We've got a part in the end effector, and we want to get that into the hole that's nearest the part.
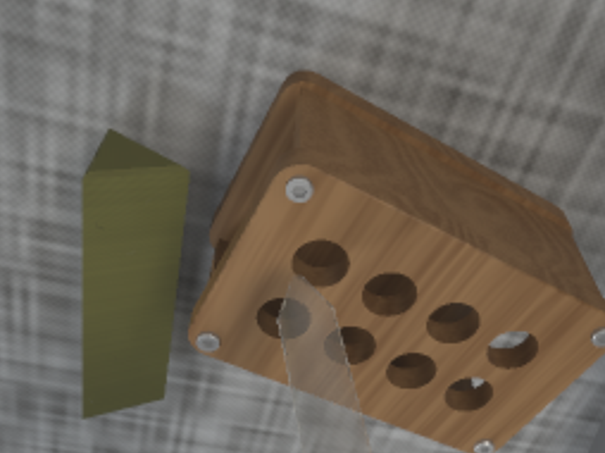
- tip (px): (297, 279)
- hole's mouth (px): (320, 264)
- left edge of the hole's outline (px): (291, 263)
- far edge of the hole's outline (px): (320, 287)
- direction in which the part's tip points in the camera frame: [-0.20, -0.76, 0.62]
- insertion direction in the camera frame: [-0.02, -0.65, 0.76]
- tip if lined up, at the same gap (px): (320, 283)
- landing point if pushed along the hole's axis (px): (298, 260)
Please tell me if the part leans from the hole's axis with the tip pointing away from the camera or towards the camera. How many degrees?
9° towards
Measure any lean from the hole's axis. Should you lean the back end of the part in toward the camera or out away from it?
toward
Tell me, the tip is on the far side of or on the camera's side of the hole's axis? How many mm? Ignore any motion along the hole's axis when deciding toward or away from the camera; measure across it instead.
1 mm to the camera's side
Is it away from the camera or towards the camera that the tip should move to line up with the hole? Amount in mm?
1 mm away
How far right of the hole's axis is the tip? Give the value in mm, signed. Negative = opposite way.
-5
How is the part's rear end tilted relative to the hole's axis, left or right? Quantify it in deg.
11° right
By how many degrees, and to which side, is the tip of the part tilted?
11° to the left
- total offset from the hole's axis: 5 mm
